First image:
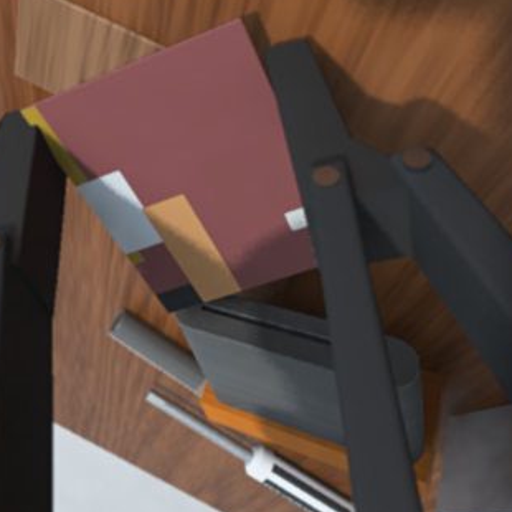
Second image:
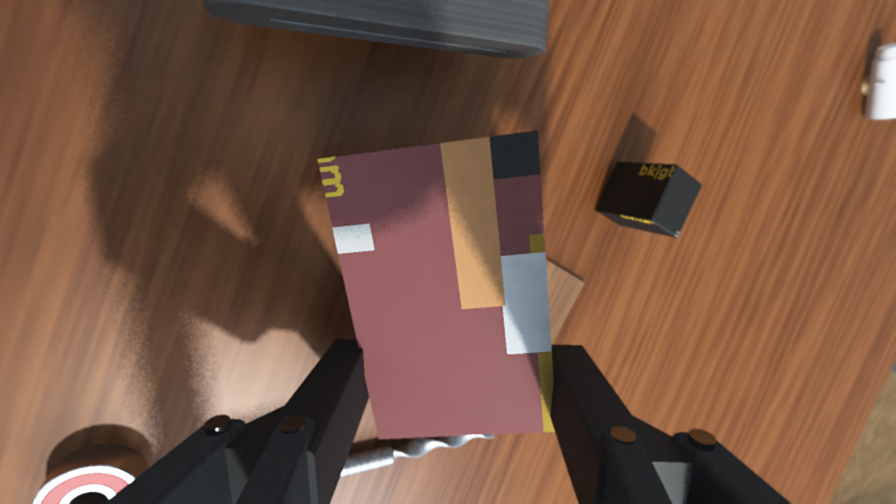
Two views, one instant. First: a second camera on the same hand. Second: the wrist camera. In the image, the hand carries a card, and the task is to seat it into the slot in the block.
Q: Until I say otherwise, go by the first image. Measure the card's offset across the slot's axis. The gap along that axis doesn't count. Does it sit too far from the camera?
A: Yes.

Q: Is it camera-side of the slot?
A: No.

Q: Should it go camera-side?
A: Yes.

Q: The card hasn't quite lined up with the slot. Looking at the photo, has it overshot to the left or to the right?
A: It has overshot to the left.

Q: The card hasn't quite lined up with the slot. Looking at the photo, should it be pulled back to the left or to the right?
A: It should be pulled back to the right.

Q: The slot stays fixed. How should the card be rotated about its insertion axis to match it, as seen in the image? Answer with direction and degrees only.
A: clockwise 30 degrees

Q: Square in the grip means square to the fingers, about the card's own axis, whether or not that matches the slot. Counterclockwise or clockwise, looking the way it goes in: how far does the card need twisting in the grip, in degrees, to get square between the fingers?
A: clockwise, 3 degrees

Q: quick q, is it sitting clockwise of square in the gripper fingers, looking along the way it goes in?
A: no

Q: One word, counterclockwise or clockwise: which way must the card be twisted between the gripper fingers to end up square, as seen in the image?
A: clockwise

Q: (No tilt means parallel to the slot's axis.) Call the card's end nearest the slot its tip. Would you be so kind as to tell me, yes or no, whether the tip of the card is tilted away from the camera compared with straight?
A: No

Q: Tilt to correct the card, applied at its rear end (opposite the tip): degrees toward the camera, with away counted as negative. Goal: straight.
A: 5°

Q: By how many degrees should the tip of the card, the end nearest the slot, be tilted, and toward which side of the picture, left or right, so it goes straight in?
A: 8° to the left

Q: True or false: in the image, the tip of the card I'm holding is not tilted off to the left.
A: True

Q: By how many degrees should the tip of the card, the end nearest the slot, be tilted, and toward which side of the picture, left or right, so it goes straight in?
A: 8° to the left
